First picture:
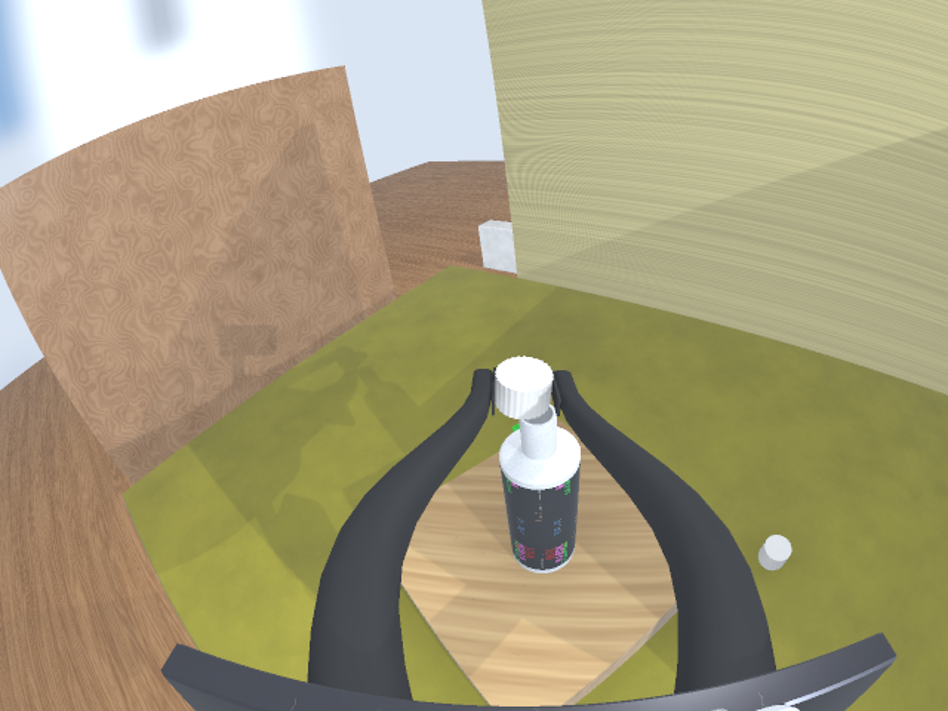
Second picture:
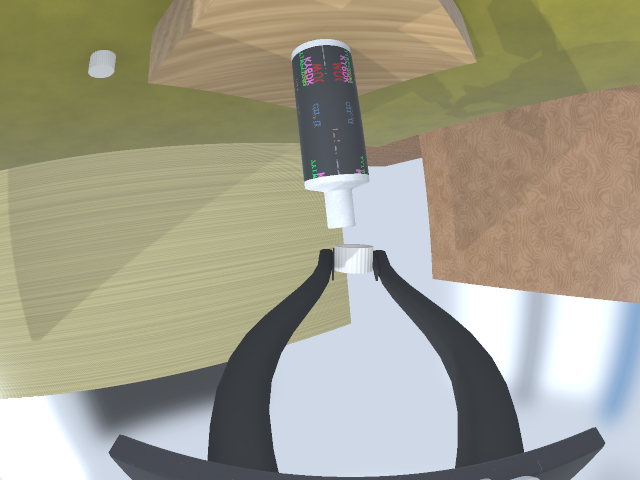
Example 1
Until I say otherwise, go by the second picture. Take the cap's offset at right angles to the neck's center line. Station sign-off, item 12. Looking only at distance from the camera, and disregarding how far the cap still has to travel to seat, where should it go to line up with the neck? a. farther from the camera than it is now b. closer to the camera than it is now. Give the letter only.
a
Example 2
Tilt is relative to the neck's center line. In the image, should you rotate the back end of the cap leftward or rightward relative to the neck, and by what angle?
Rightward, 7°
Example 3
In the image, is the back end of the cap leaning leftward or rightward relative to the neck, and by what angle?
Leftward, 7°
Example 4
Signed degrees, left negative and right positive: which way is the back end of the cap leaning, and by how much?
-7°
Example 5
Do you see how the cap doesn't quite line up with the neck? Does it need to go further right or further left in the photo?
It needs to go further left.
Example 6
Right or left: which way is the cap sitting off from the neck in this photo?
right
